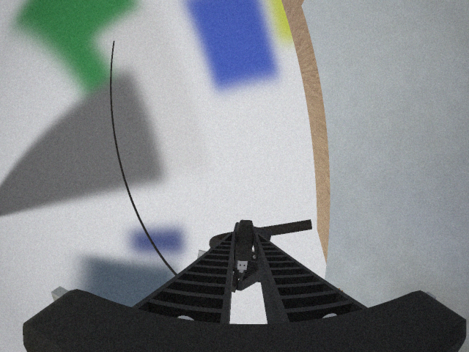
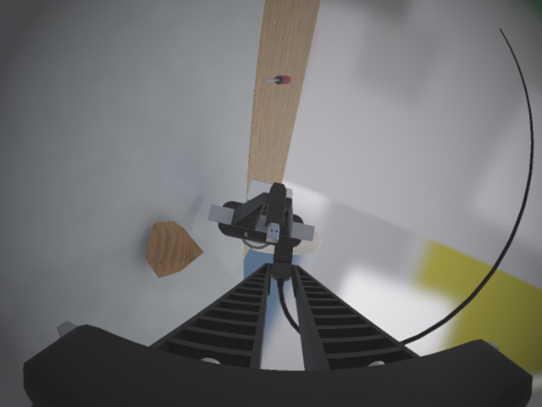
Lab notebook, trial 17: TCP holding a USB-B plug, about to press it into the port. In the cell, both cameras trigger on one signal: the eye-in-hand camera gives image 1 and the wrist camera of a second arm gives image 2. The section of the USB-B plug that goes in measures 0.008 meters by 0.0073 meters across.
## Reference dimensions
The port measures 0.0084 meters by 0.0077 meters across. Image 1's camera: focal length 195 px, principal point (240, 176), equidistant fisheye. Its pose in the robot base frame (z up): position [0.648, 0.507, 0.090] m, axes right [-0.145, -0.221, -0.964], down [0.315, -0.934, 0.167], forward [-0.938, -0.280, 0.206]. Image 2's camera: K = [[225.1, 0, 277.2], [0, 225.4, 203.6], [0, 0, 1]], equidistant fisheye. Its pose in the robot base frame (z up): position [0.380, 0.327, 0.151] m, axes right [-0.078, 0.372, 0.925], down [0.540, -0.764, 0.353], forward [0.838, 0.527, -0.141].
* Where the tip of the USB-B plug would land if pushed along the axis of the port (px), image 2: (272, 241)
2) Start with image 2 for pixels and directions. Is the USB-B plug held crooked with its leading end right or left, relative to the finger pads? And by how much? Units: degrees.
Right, 1°
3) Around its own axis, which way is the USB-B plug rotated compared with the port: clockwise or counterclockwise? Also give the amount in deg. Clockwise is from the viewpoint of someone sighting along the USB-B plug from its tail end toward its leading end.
Can't tell exactly from this view: somewhere between 14° clockwise and 21° counterclockwise. A closer look or another angle would help.
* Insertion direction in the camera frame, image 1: [-0.05, 0.94, 0.33]
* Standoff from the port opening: 1.1 mm
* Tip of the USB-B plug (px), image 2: (272, 240)
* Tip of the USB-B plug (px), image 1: (241, 266)
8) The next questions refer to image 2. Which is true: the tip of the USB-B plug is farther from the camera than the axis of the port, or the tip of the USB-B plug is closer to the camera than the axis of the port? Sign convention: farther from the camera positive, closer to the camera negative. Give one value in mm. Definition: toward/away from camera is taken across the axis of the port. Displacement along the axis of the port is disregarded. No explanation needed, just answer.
-6.5
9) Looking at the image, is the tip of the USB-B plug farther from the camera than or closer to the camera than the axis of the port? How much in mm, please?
Closer, 6.5 mm
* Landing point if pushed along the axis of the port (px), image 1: (241, 267)
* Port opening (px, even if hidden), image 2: (284, 246)
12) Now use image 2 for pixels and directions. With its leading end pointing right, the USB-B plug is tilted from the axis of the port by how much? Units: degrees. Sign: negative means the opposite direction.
1
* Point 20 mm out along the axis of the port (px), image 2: (286, 222)
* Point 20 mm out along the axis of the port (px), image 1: (231, 254)
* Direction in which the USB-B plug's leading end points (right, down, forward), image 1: [-0.06, 0.94, 0.33]
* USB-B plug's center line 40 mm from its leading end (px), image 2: (277, 193)
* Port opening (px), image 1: (230, 271)
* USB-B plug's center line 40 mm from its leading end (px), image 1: (245, 231)
